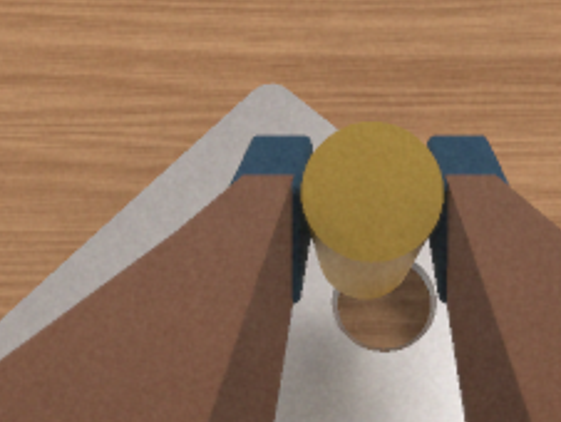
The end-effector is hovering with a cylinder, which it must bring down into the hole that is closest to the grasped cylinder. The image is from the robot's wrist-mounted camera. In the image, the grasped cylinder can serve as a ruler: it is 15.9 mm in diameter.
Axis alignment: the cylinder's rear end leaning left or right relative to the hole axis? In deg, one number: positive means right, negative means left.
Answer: +1

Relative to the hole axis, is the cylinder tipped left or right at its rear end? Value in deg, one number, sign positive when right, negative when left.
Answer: +1

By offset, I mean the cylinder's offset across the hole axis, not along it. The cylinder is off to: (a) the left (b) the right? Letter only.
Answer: a

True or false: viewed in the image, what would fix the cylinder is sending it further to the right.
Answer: True

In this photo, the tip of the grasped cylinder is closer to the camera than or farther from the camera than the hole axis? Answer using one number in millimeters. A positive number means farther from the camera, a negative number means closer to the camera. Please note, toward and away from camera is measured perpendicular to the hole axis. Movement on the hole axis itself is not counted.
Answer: -3

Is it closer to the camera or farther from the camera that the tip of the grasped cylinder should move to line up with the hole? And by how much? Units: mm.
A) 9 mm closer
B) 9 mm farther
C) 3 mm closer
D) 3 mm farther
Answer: D

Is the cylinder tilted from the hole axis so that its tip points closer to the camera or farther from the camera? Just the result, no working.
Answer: farther

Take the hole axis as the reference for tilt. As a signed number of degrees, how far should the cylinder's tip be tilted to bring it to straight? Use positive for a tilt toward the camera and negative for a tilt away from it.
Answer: +17°

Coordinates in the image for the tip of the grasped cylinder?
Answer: (365, 250)

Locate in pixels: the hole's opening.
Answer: (384, 301)

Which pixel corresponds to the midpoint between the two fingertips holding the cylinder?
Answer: (369, 184)

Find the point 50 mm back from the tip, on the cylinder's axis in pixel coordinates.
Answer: (370, 210)

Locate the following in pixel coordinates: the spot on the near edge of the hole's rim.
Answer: (383, 346)

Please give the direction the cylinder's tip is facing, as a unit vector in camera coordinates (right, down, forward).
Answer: [-0.02, 0.24, 0.97]

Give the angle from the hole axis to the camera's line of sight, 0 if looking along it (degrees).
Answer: 21°

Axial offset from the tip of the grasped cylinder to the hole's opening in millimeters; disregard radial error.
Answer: 31 mm

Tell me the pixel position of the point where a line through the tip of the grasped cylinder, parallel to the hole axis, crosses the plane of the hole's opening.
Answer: (365, 315)
